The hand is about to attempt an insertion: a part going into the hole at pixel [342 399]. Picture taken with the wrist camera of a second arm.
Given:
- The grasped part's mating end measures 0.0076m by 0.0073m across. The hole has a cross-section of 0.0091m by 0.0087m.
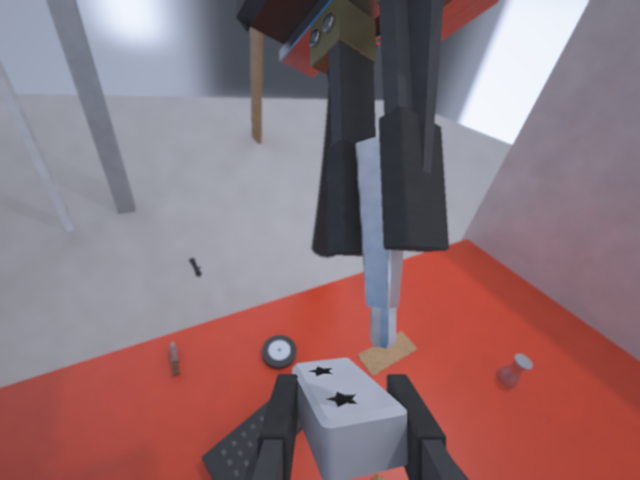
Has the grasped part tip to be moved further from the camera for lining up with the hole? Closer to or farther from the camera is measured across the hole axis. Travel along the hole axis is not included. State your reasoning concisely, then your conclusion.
Tip at (381, 346), hole at (342, 399)
Gap along the axis ≈ 18.8 mm
Pushed straight in, it lands at (384, 414)
Its miss has a component of 13.1 px nearer to the camera
Scale that way ≈ 1.67 px/mm
Offset = 13.1 / 1.67 = 7.8 mm
=> Yes
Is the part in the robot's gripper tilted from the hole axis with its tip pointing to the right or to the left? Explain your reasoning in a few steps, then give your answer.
Tip at (381, 346)
20 mm back along its center line: (382, 276)
If it were straight, that would be at (379, 276)
The difference has a component of 3.4 px to the right
At about 3.45 px/mm, that's 3.4 / 3.45 = 1.0 mm
Its tail end leans asin(1.0 / 20) = 3° that way, so its tip points to the left
=> Left
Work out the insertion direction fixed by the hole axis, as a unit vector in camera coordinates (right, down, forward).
[0.02, 1.00, -0.07]
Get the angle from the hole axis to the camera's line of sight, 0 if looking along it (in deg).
65
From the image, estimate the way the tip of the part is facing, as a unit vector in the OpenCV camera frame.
[-0.04, 0.99, -0.13]
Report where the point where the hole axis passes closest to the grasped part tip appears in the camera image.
(341, 338)
